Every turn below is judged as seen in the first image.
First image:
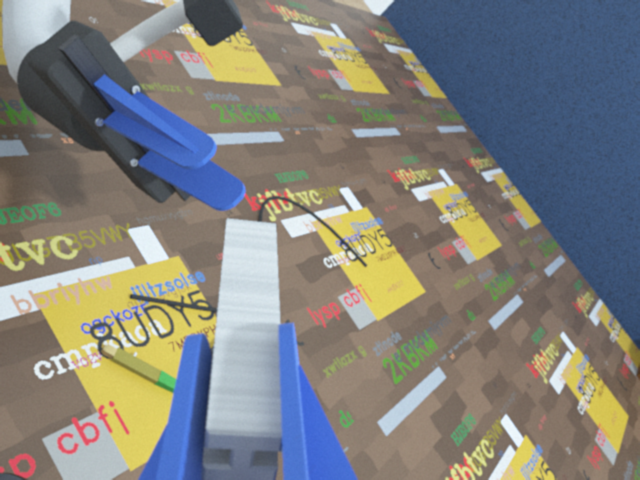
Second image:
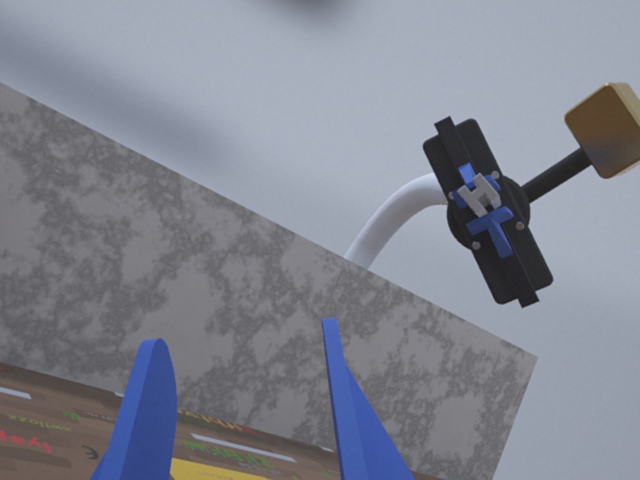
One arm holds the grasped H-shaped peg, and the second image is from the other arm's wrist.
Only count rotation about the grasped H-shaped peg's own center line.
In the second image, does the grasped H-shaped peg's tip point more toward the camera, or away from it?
Toward
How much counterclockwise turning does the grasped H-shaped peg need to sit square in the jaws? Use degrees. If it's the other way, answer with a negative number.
+14
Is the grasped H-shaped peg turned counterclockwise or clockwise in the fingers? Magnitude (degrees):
14 deg clockwise
